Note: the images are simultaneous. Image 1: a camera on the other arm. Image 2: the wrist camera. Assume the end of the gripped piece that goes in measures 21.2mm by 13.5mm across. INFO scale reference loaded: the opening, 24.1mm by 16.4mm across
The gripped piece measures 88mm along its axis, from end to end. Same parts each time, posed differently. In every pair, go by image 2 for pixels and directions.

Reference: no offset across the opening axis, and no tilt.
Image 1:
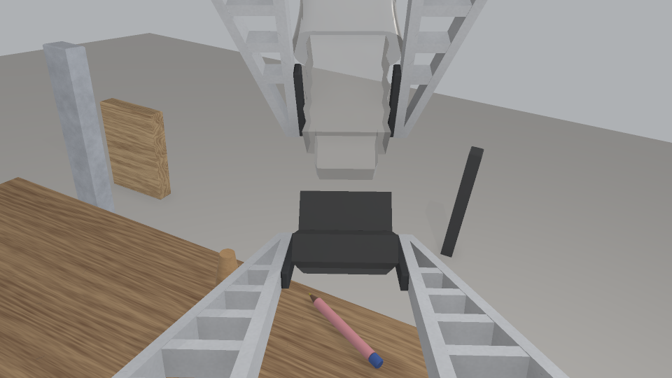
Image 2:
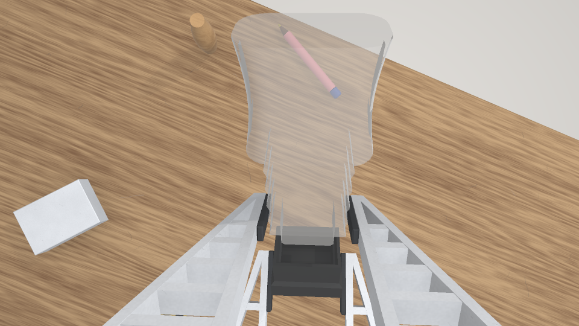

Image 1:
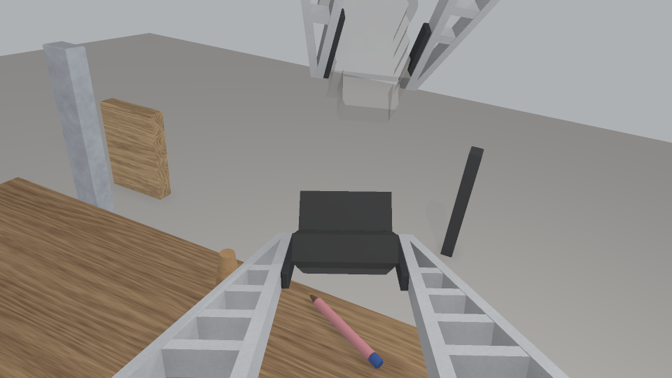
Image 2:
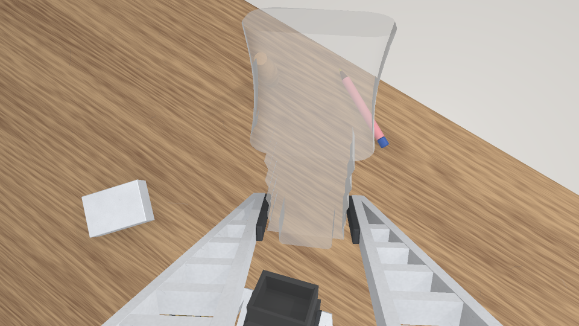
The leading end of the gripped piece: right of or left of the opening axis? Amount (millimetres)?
Right, 10 mm
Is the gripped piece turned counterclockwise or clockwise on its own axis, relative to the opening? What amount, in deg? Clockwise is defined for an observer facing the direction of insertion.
Counterclockwise, 10 degrees
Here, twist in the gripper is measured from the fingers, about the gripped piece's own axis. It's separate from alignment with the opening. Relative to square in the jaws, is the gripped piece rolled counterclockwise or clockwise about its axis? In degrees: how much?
Clockwise, 5 degrees
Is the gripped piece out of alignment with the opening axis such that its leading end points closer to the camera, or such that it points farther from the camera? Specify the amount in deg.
Closer, 1 degree
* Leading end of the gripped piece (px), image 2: [306, 235]
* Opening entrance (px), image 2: [283, 295]
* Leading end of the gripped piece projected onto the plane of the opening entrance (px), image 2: [304, 284]

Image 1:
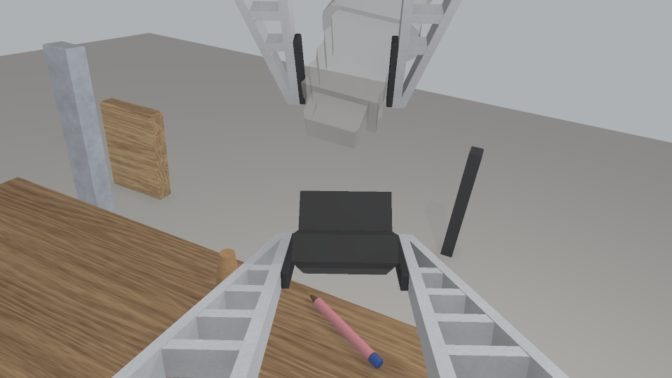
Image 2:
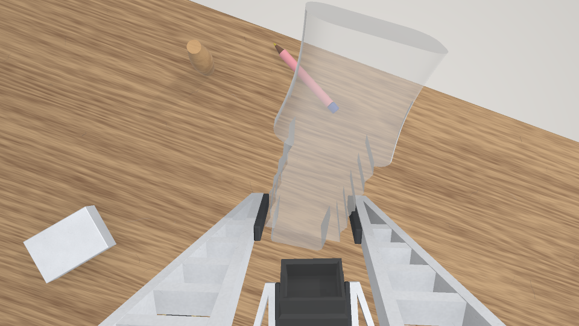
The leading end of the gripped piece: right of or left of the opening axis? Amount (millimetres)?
Left, 6 mm
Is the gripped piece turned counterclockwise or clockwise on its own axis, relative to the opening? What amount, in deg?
Clockwise, 2 degrees
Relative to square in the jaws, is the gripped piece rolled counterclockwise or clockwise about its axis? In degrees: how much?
Counterclockwise, 1 degree
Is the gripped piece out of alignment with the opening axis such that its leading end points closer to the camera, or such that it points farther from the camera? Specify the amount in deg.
Closer, 6 degrees
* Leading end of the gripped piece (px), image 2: [295, 235]
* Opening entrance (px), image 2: [311, 278]
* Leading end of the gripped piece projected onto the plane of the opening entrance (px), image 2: [298, 269]

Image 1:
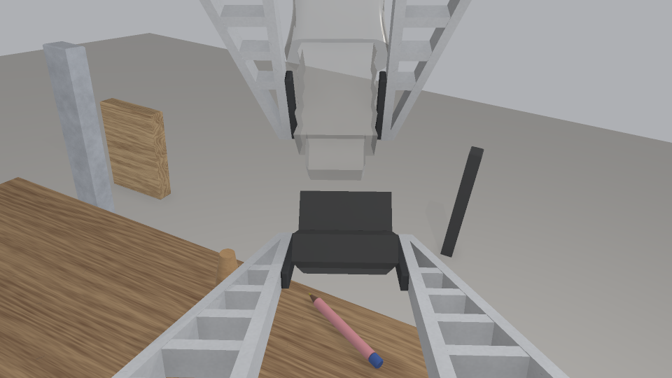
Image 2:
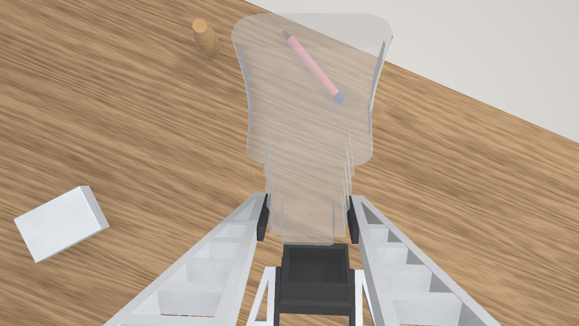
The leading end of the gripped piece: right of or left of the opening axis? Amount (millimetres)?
Left, 4 mm
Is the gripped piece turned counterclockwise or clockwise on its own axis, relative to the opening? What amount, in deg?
0 degrees
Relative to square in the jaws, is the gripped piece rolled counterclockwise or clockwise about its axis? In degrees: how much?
0 degrees
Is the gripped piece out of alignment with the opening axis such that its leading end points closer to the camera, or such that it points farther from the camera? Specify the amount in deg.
0 degrees
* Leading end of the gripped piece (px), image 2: [307, 233]
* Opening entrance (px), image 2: [315, 263]
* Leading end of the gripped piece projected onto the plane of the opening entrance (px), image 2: [307, 248]

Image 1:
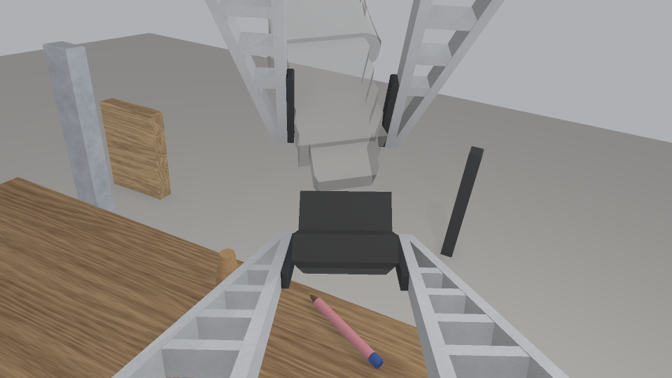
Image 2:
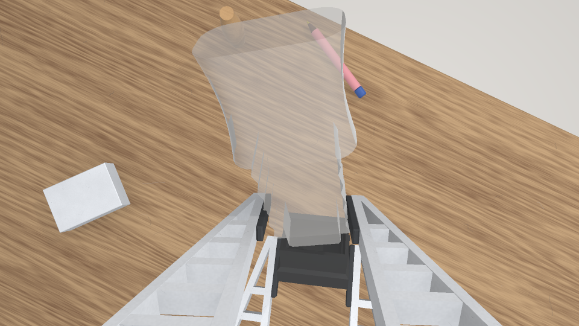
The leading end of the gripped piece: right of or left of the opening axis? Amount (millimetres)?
0 mm
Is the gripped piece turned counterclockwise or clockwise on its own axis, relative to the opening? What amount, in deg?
Counterclockwise, 5 degrees
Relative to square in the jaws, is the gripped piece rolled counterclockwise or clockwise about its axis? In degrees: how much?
0 degrees
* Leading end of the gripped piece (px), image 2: [315, 233]
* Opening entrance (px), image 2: [315, 233]
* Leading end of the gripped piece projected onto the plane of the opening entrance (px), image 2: [315, 239]
